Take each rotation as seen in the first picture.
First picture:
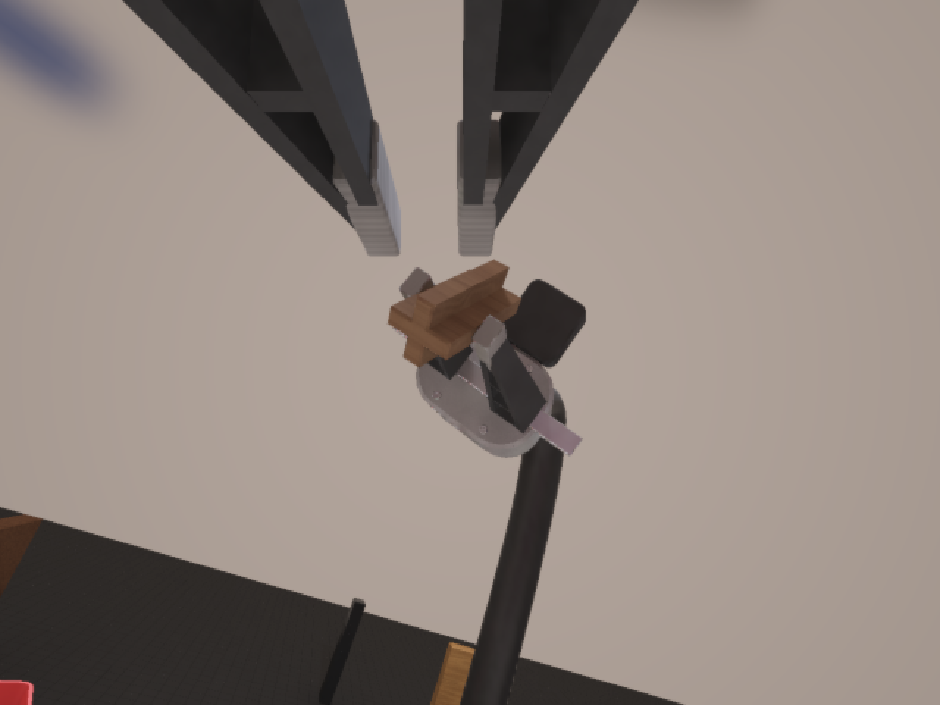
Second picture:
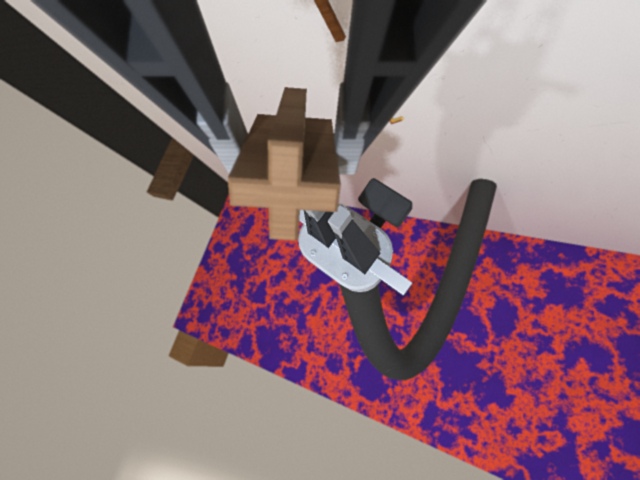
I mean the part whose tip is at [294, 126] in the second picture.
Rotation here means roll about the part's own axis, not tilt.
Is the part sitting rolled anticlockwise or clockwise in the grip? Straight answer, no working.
Anticlockwise
